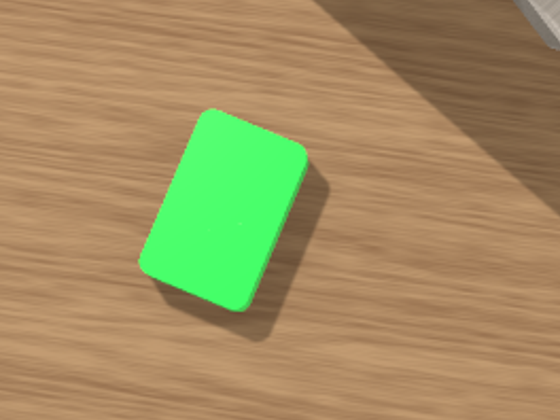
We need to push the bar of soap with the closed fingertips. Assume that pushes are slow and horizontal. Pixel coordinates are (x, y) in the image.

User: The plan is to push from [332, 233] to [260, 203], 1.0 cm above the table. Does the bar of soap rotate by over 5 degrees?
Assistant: Yes.

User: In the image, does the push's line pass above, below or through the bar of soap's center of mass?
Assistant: Above it

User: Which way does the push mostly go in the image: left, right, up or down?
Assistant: left
